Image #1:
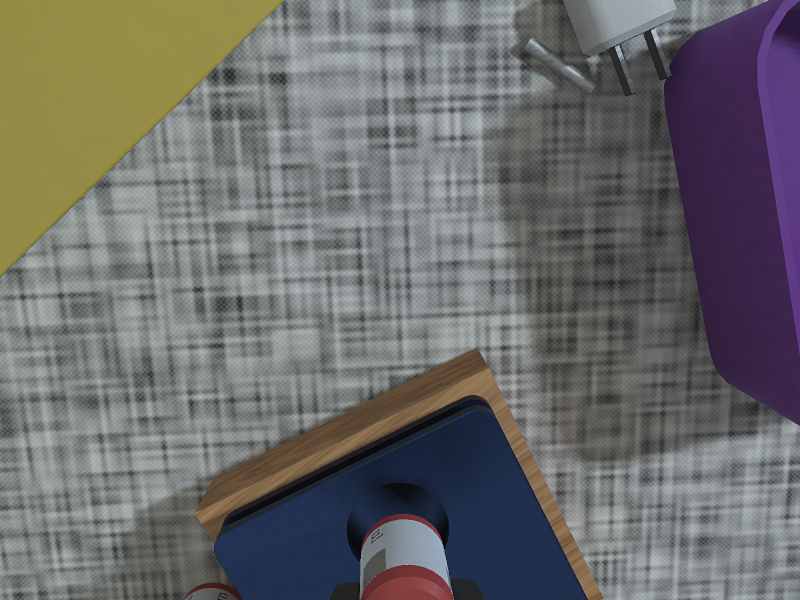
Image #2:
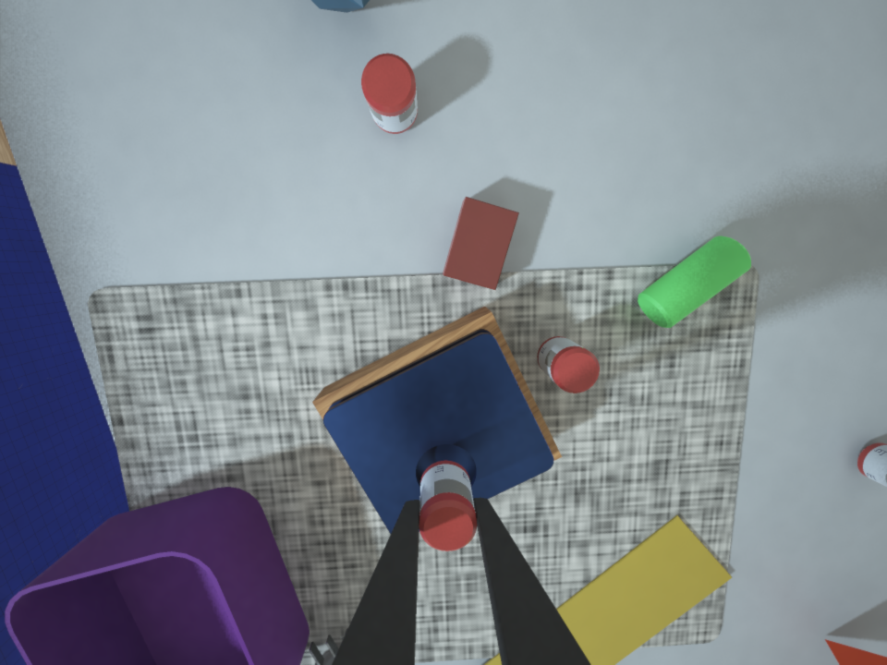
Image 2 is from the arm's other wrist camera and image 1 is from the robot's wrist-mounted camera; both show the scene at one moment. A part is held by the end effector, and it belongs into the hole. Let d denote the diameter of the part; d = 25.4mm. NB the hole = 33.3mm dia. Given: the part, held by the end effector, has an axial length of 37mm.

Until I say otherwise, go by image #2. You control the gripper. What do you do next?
It's lined up and straight, so slide it straight in.
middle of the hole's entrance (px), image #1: (398, 530)
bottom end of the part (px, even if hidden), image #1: (402, 548)
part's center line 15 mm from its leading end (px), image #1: (404, 576)
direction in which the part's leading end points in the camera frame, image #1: [-0.04, -0.17, 0.98]
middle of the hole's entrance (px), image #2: (446, 472)
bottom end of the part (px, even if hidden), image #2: (445, 480)
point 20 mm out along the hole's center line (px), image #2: (447, 493)
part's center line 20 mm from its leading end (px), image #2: (446, 504)
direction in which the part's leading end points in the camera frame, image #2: [-0.03, -0.20, 0.98]
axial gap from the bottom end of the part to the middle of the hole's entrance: 9 mm
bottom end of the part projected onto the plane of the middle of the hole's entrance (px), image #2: (444, 471)
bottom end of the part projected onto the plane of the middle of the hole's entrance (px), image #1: (401, 532)
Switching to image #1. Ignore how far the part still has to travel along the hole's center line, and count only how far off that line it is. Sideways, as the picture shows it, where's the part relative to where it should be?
Too far right
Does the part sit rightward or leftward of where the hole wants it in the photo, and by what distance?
Rightward, 1 mm
